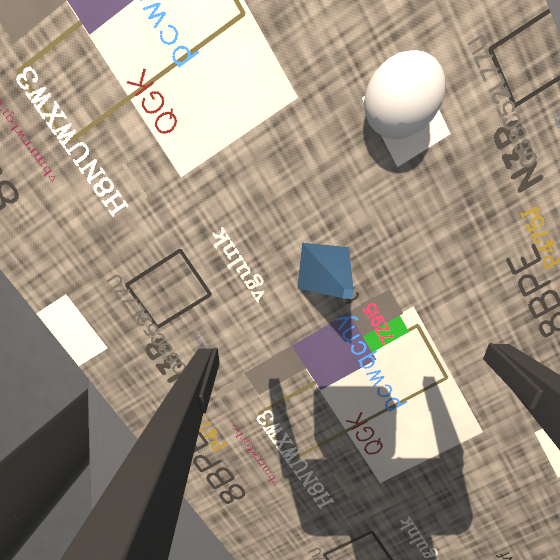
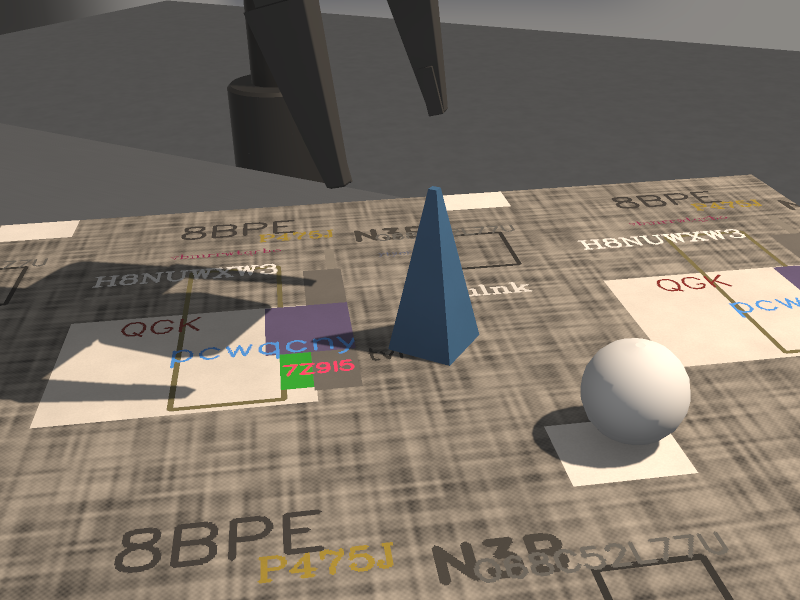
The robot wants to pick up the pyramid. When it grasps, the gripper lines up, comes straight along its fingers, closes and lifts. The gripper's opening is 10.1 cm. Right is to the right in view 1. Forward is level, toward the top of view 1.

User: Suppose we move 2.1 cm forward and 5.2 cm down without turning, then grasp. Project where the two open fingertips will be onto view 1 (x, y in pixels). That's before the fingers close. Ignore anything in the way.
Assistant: [238, 277] and [423, 274]

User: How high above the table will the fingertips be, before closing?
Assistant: 4.2 cm

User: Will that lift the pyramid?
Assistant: Yes
